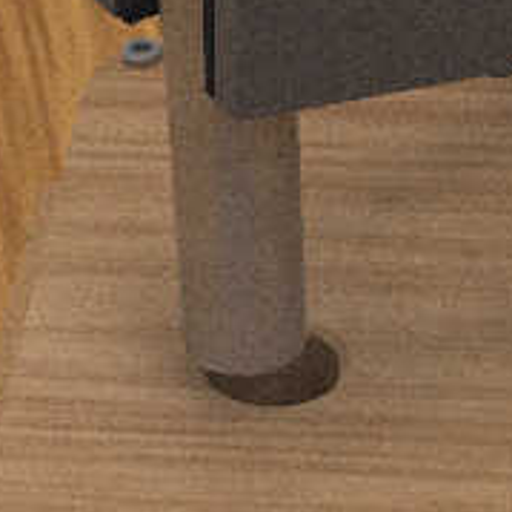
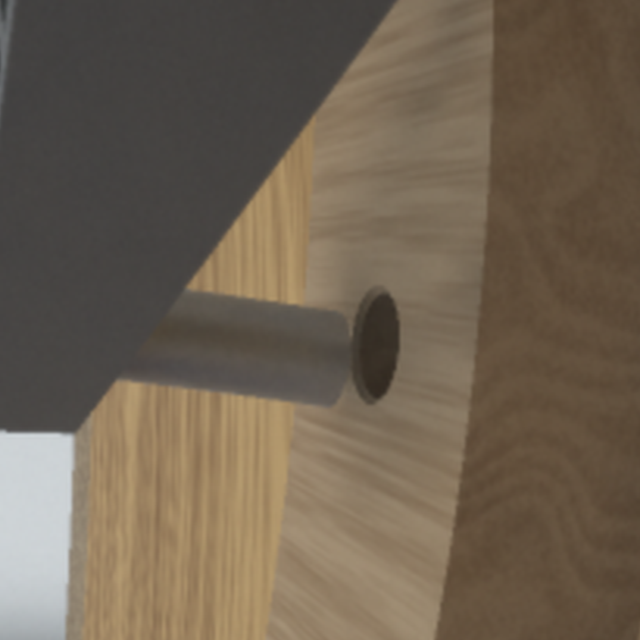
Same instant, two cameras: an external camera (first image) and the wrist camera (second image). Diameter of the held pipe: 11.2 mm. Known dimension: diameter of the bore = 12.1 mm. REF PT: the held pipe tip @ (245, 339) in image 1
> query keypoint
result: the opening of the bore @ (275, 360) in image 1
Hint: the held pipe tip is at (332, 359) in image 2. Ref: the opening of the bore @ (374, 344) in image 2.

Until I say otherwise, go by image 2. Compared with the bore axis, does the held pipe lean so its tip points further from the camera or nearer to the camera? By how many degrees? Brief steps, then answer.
Tip at (332, 359)
20 mm back along its center line: (168, 336)
If it were straight, that would be at (169, 342)
The difference has a component of 1.3 px further from the camera
At about 2.21 px/mm, that's 1.3 / 2.21 = 0.6 mm
Its rear end leans asin(0.6 / 20) = 2° that way, so its tip points nearer to the camera
=> 2° nearer
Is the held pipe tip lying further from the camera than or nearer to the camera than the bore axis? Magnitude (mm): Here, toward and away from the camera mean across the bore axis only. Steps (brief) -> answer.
Image 2: tip at (332, 359), bore at (374, 344)
Image 1: tip at (245, 339), bore at (275, 360)
Let g be the gap along the axis, d the offset away from image 2's camera, and s the offset downward in image 2
s ≈ 2.3 mm
In image 2 it looks 4.8 mm out along the axis: 0.91 g + 0.41 d = 4.8
In image 1 it looks -2.7 mm across the axis (right is positive): -1.0 d - 0.07 s = -2.7
Solving: g = 4.1 mm, d = 2.5 mm
=> 2.5 mm further
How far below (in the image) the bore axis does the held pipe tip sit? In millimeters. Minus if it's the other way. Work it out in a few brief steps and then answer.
Tip at (332, 359), bore at (374, 344)
Gap along the axis ≈ 4.1 mm
Pushed straight in, it lands at (363, 363)
Its miss has a component of 19.7 px toward the bottom of the picture
Scale that way ≈ 8.64 px/mm
Offset = 19.7 / 8.64 = 2.3 mm
=> 2.3
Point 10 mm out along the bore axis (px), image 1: (274, 271)
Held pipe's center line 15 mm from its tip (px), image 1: (237, 198)
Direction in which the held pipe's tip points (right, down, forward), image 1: [0.09, 0.76, 0.65]
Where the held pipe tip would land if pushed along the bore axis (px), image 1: (246, 375)
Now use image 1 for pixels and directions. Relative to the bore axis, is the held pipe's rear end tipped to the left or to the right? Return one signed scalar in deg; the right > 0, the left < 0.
-1
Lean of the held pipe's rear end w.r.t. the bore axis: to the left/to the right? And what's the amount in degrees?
1° left
